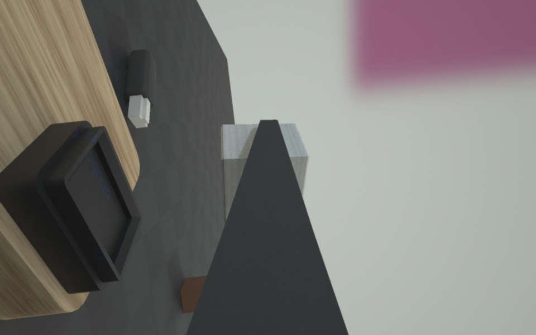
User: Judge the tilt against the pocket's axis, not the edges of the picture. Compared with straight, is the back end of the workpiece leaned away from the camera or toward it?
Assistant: Away from the camera
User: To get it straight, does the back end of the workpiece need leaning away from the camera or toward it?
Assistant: Toward the camera
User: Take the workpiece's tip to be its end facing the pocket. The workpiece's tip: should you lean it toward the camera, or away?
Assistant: away
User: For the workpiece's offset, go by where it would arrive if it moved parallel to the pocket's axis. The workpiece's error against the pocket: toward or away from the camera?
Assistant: Away
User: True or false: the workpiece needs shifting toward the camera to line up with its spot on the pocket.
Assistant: True
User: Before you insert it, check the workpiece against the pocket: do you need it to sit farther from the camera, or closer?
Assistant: Closer
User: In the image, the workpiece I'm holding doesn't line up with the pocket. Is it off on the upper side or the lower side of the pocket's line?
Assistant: upper
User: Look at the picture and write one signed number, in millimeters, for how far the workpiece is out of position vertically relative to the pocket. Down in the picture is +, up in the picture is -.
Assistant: -3.1 mm
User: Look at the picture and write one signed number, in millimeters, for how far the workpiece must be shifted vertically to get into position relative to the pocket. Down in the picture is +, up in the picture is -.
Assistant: +3.1 mm
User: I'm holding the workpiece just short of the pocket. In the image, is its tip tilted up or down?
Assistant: Up
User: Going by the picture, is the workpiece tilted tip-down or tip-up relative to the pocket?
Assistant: tip-up
